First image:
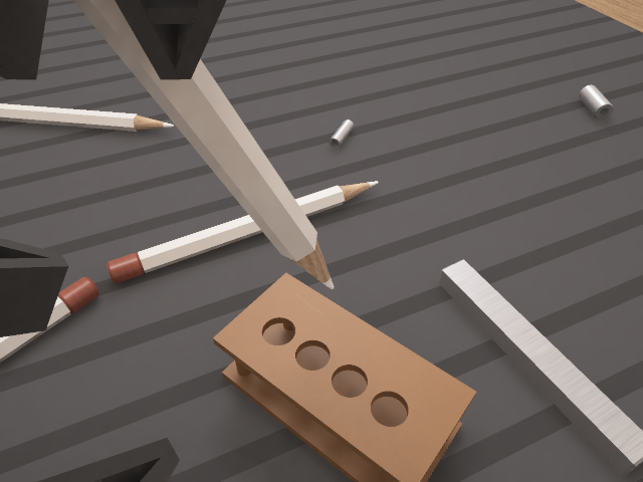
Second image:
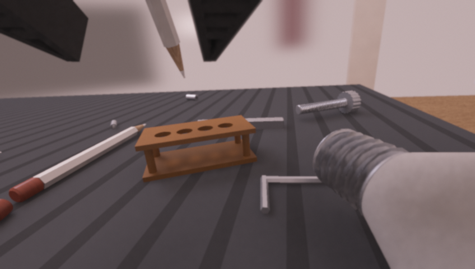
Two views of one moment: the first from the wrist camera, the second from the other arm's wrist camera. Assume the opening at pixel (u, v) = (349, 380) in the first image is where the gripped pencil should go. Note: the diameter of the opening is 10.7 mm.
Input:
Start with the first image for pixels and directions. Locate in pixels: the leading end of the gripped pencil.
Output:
(332, 287)
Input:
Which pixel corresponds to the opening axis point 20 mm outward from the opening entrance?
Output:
(352, 342)
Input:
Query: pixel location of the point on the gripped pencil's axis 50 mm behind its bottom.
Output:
(234, 157)
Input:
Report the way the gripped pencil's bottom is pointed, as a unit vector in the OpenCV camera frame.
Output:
[0.37, 0.54, 0.76]
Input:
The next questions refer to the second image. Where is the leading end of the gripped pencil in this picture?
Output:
(184, 77)
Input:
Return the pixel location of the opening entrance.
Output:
(205, 128)
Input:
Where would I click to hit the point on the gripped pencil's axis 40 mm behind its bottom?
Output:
(157, 6)
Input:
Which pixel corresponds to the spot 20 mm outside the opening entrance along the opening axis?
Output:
(201, 99)
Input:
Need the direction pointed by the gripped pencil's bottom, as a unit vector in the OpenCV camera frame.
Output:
[0.18, 0.74, 0.65]
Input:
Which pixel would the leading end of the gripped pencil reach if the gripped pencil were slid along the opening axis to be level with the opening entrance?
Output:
(192, 129)
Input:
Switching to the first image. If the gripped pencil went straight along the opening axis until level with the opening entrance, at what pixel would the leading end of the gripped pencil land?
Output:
(330, 359)
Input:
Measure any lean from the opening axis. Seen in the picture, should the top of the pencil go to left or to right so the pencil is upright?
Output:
right
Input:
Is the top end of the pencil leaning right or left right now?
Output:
Left
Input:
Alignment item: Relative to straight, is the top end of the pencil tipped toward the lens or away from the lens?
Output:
The top end is tipped 11° toward the lens.
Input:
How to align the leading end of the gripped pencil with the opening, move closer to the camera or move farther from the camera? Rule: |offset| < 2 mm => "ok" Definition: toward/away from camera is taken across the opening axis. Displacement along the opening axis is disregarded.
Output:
Closer
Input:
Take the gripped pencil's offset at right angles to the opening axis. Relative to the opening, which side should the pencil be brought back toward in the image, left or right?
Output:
Right
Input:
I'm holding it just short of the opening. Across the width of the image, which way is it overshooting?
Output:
To the left.
